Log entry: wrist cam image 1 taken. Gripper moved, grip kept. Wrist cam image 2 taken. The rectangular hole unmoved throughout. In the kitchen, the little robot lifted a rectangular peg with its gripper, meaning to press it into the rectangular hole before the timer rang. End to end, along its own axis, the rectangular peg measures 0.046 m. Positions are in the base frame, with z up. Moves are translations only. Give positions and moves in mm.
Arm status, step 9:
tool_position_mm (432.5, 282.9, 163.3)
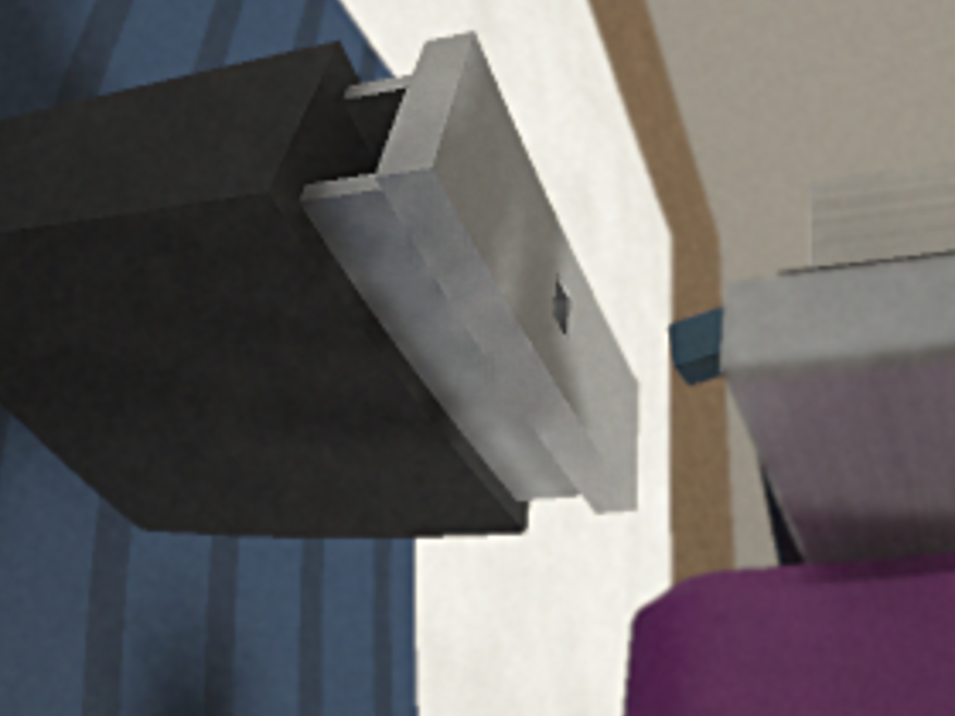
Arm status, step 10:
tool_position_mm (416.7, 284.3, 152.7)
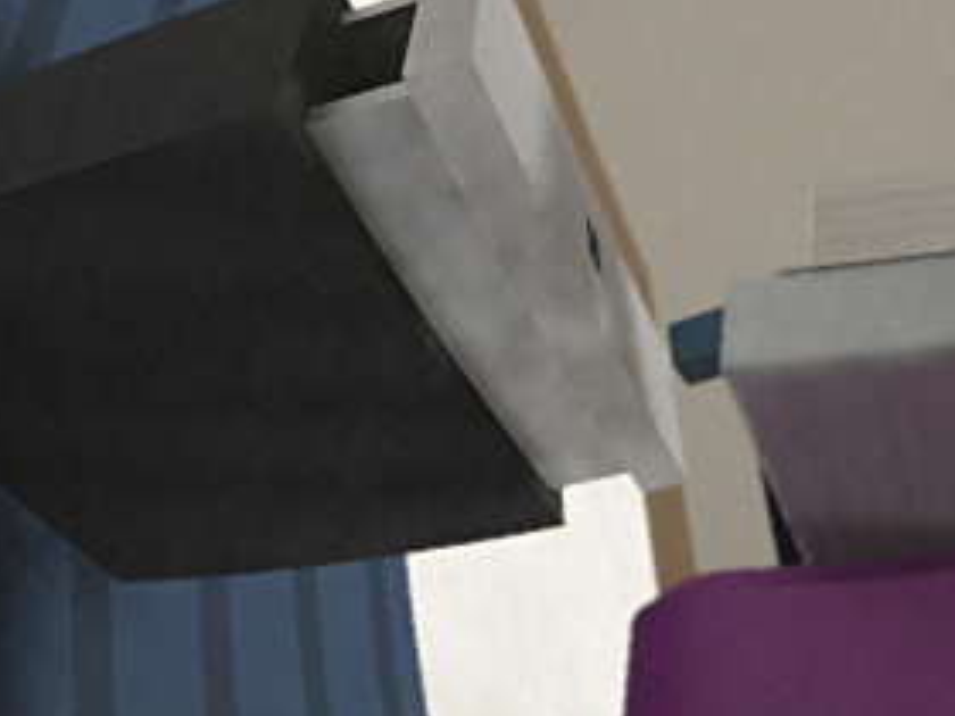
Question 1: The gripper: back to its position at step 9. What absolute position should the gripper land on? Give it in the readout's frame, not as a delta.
(432.5, 282.9, 163.3)
